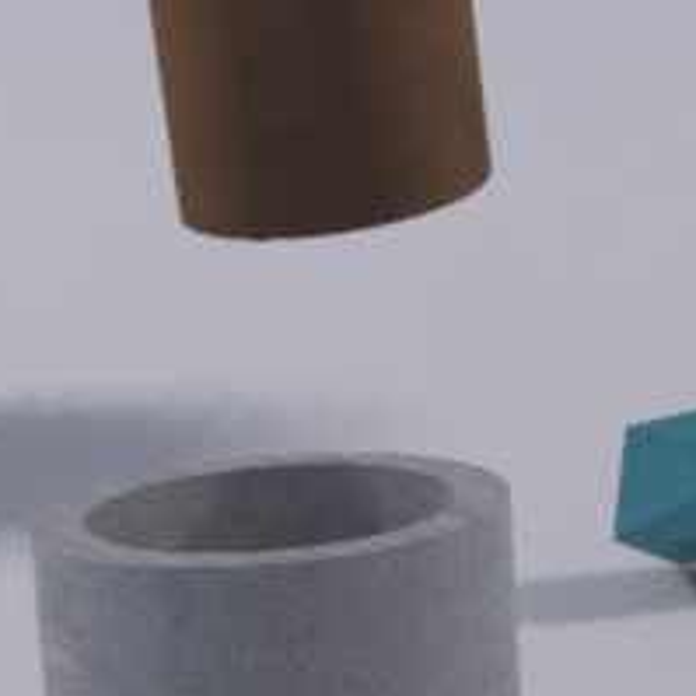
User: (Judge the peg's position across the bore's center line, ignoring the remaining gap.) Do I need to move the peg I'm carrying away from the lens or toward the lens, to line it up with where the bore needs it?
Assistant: I need to move it toward the lens.
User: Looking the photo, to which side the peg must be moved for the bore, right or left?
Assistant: Left
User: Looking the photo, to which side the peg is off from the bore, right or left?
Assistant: Right
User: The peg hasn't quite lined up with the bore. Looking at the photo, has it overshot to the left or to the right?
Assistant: It has overshot to the right.
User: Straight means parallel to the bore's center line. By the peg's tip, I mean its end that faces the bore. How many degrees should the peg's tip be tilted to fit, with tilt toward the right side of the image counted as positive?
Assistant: -3.9°
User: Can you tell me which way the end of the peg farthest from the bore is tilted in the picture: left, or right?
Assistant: Left
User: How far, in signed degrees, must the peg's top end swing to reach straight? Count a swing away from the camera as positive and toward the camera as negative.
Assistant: +5.5°
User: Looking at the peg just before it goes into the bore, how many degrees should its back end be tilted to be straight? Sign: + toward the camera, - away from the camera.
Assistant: -5.5°
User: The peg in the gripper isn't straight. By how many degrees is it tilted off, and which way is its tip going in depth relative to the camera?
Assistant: 5.5°, tip away from the camera
